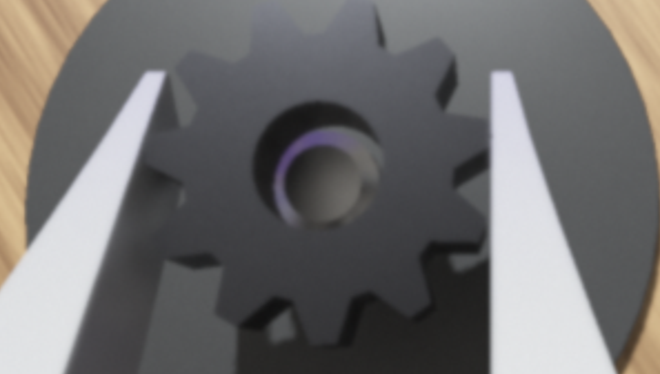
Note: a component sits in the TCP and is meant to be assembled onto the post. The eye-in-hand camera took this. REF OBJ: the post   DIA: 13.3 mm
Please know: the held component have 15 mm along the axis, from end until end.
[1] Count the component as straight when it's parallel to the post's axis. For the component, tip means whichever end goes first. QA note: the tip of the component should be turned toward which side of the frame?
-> Right
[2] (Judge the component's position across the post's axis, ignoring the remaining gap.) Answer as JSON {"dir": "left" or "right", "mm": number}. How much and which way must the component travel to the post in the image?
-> {"dir": "left", "mm": 2}
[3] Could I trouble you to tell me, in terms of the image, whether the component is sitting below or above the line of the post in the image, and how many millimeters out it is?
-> Below, 1 mm
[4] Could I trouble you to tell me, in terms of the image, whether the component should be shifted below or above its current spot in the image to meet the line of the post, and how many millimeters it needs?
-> Above, 1 mm
